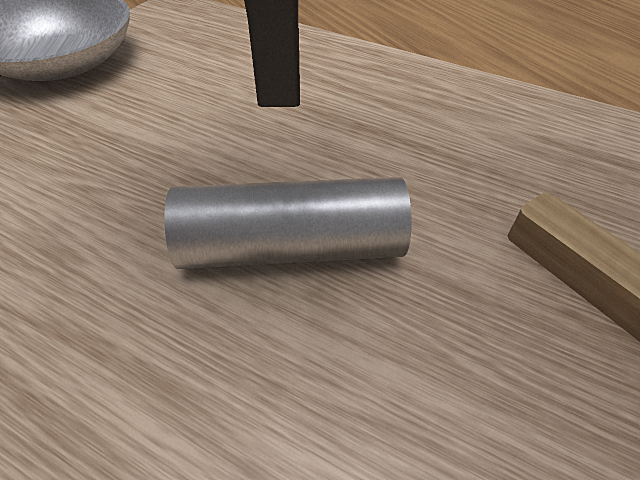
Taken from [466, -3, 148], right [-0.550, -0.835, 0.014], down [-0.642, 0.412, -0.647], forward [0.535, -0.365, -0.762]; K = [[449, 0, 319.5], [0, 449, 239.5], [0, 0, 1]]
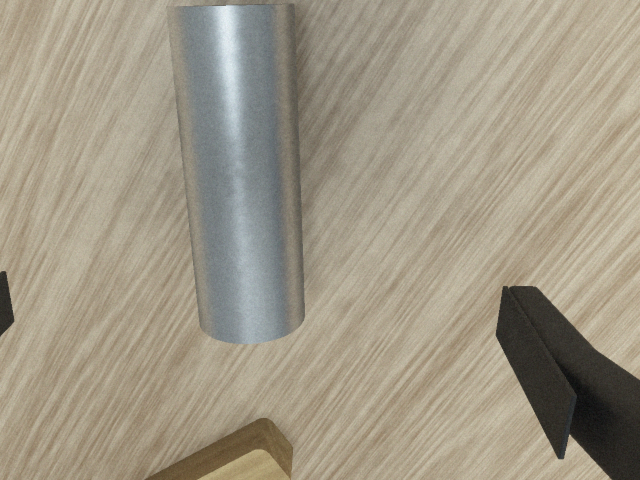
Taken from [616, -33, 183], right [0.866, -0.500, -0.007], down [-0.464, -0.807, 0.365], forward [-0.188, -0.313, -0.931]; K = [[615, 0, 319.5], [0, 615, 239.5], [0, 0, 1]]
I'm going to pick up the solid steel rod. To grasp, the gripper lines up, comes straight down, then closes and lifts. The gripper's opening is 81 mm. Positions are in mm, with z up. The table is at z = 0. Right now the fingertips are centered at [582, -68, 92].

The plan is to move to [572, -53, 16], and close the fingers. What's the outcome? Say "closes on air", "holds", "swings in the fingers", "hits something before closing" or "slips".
holds

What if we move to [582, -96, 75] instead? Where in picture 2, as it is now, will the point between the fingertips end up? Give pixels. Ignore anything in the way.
[335, 369]

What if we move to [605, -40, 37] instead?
[297, 53]

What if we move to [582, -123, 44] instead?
[385, 382]

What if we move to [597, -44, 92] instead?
[252, 135]

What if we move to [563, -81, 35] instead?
[241, 275]

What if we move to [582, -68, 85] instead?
[259, 285]

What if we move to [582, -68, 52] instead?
[273, 223]
